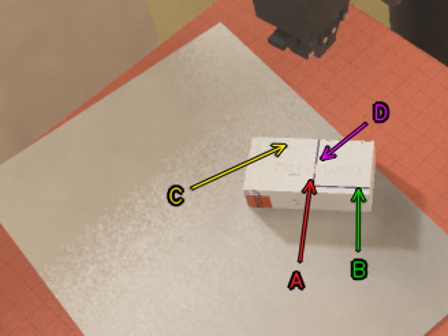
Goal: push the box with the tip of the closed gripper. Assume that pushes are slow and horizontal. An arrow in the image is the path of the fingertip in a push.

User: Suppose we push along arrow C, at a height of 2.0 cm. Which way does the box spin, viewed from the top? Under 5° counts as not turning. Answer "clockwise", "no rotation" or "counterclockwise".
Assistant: clockwise
